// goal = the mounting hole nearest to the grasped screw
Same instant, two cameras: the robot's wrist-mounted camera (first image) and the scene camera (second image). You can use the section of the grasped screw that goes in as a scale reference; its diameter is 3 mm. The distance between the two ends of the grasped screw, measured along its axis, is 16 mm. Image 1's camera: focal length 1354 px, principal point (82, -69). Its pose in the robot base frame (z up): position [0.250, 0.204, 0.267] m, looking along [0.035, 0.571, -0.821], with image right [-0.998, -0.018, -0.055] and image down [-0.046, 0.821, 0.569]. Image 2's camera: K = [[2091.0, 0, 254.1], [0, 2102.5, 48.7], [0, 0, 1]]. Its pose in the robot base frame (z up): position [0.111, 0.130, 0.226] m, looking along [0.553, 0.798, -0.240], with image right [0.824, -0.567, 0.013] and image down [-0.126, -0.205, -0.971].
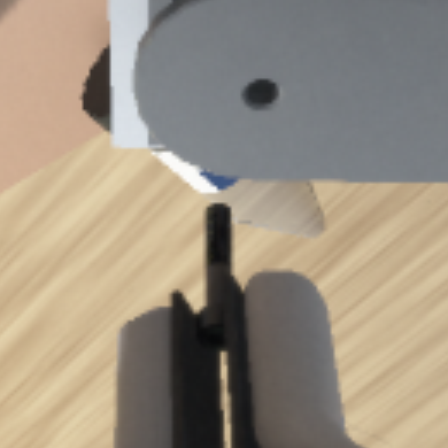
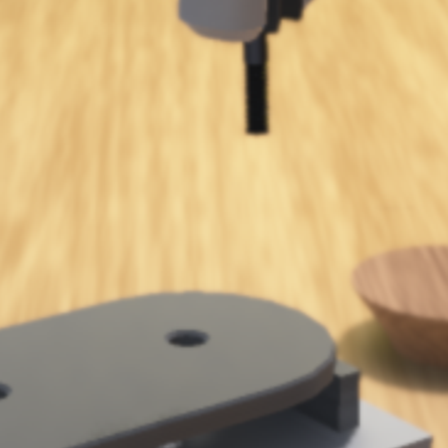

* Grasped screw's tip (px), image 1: (218, 210)
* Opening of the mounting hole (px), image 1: (262, 94)
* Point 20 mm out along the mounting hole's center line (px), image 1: (272, 212)
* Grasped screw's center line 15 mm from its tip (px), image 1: (219, 328)
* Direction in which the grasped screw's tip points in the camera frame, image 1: [0.07, -0.63, 0.77]
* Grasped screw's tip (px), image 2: (257, 133)
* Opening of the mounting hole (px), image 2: (187, 338)
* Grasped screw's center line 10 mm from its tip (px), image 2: (255, 44)
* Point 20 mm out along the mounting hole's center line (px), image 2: (188, 168)
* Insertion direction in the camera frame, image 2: [-0.01, 0.97, 0.24]
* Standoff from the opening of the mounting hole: 24.1 mm
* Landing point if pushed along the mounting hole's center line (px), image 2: (254, 337)
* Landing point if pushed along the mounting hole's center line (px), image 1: (213, 67)
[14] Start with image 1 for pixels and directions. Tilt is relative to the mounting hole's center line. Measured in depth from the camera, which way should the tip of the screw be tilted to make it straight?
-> Away from the camera
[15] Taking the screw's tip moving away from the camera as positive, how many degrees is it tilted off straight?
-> -5°
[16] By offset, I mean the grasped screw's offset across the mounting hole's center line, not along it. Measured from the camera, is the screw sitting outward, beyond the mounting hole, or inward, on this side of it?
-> Inward
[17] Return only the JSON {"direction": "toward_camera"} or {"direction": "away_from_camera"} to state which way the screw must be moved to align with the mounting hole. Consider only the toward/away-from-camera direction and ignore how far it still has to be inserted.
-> {"direction": "away_from_camera"}
